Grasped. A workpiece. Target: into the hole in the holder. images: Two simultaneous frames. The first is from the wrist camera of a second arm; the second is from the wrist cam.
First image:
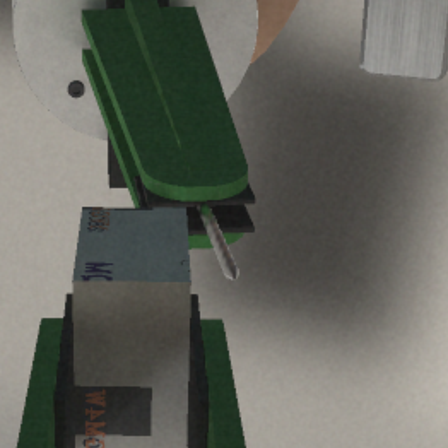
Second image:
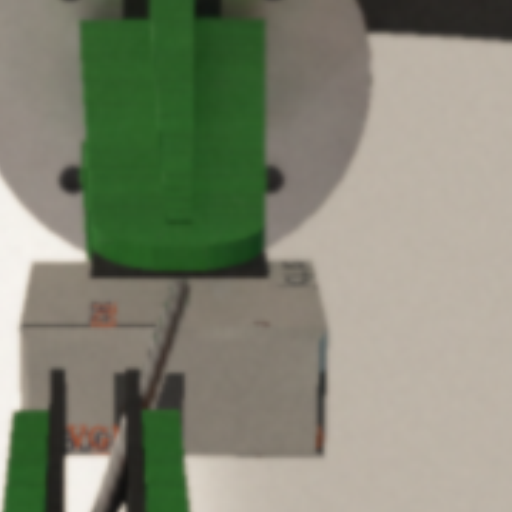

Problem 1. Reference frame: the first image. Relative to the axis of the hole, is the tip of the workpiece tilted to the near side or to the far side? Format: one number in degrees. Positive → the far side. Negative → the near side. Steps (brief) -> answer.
Tip at (234, 279)
30 mm back along its center line: (212, 227)
If it were straight, that would be at (224, 204)
The difference has a component of 21.3 px to the far side
At about 5.26 px/mm, that's 21.3 / 5.26 = 4.0 mm
Its tail end leans asin(4.0 / 30) = 8° that way, so its tip points to the near side
So: -8
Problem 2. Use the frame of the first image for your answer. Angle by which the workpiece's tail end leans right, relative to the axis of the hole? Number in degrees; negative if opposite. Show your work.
Tip at (234, 279)
30 mm back along its center line: (212, 227)
If it were straight, that would be at (224, 204)
The difference has a component of 13.0 px left
At about 5.74 px/mm, that's 13.0 / 5.74 = 2.3 mm
Its tail end leans asin(2.3 / 30) = 4° that way, so its tip points right
So: -4
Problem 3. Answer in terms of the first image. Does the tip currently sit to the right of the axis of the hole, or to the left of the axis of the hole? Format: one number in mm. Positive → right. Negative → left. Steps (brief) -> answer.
Tip at (234, 279), hole at (122, 332)
Gap along the axis ≈ 7.2 mm
Pushed straight in, it lands at (237, 301)
Its miss has a component of 116.7 px right
Scale that way ≈ 6.79 px/mm
Offset = 116.7 / 6.79 = 17.2 mm
So: 17.2
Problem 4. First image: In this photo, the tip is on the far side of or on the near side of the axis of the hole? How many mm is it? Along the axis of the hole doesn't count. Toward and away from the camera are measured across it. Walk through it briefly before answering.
The first image: tip at (234, 279), hole at (122, 332)
The second image: tip at (184, 280), hole at (132, 411)
Let g be the gap along the axis, d the offset away from the first image's camera, and s the offset to the right in the first image
s ≈ 17.2 mm
In the first image it looks 8.8 mm out along the axis: 0.48 g - 0.87 d + 0.09 s = 8.8
In the second image it looks 4.9 mm across the axis (right is positive): -1.0 d + 0.03 s = 4.9
Solving: g = 7.2 mm, d = -4.4 mm
So: Near side, 4.4 mm
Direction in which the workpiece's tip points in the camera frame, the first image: [0.03, 0.28, -0.96]
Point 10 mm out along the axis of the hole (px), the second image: (130, 447)
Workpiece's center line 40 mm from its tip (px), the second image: (122, 460)
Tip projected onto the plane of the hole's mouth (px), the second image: (183, 258)
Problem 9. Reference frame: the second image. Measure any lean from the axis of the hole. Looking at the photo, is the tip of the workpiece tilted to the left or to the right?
To the right.
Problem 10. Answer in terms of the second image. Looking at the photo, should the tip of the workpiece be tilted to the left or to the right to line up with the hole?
To the left.
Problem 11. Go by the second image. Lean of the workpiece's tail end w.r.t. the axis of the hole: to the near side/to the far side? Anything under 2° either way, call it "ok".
Far side
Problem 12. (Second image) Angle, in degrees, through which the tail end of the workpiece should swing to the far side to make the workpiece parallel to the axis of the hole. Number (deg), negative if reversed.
-4
